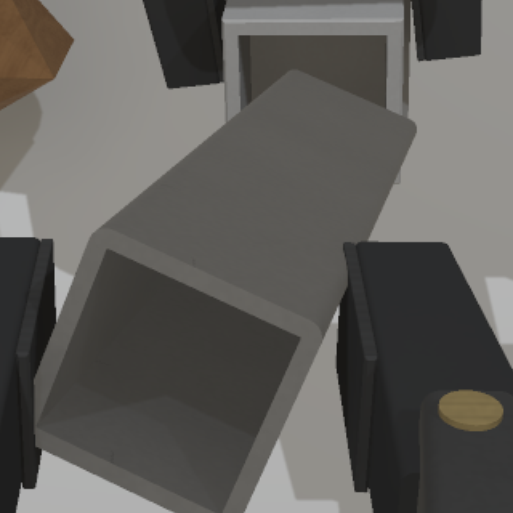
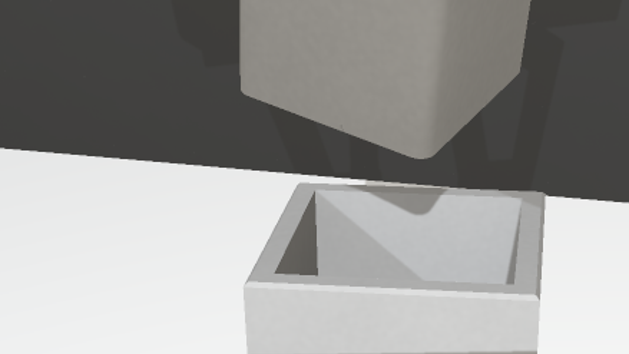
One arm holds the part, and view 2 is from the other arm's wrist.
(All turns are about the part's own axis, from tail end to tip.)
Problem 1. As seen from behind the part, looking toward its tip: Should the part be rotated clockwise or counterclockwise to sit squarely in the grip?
counterclockwise
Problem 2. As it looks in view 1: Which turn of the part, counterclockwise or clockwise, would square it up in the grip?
counterclockwise
